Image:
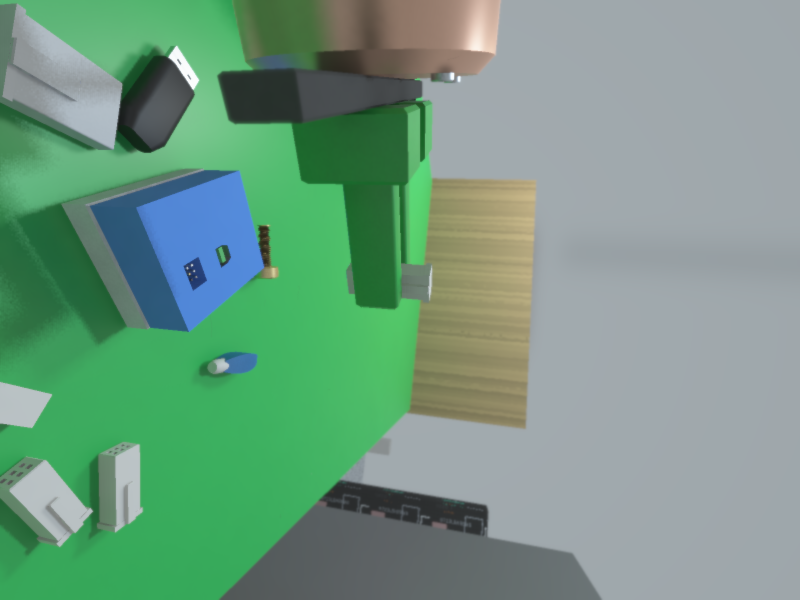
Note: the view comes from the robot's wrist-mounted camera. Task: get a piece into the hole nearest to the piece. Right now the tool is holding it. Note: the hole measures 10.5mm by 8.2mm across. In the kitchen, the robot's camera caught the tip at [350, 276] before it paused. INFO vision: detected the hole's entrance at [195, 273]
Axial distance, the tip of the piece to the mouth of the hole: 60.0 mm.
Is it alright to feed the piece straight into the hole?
Not yet. Roll the piece 3° clockwise, as seen from its tail end. Move the piece 2.9 mm toward the bottom of the picture and 3.6 mm toward the viewer. Then push it straight in.
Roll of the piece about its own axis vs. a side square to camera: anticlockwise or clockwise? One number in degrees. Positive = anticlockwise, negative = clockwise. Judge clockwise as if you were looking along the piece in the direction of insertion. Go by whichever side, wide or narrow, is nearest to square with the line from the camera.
+32
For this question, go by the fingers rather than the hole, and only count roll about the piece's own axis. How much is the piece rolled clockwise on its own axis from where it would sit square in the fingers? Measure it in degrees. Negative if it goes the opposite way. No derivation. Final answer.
-3
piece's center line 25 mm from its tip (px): [418, 282]
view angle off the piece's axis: 73°
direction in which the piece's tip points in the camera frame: [-0.98, -0.09, 0.15]
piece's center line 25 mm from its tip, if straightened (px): [418, 281]
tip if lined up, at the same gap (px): [346, 284]
